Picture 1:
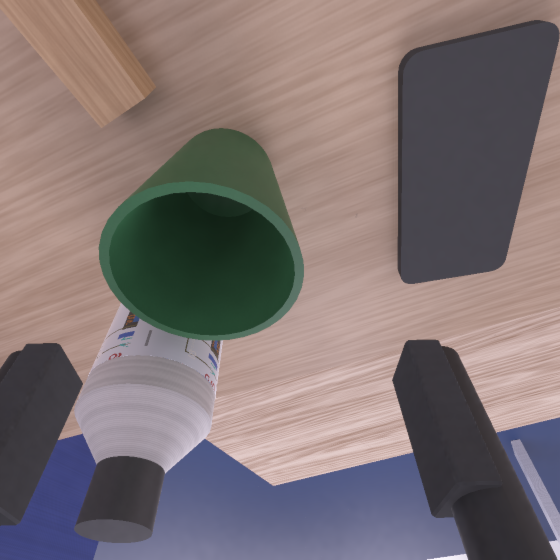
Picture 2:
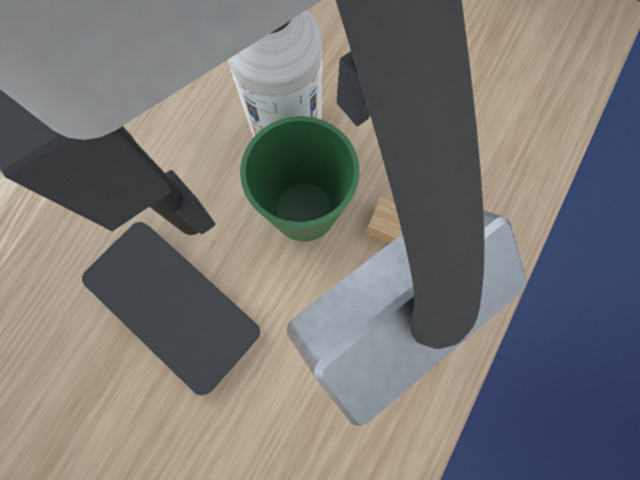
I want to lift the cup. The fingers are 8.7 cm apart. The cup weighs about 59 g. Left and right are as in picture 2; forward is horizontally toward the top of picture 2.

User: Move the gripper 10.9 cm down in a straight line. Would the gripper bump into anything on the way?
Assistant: Yes.
